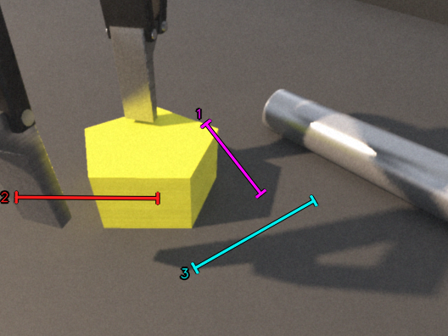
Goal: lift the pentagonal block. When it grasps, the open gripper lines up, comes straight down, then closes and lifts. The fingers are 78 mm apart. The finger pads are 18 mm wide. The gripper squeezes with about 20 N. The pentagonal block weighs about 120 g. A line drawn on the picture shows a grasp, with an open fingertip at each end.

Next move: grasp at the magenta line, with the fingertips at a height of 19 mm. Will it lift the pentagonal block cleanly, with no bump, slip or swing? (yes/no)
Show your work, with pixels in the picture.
Open fingertips: [205, 123] and [260, 193]
Way in: clear.
The fingers overlap it by 16 mm from their tips.
They meet a corner or a slope.
That's too steep for friction to hold.
Answer: no
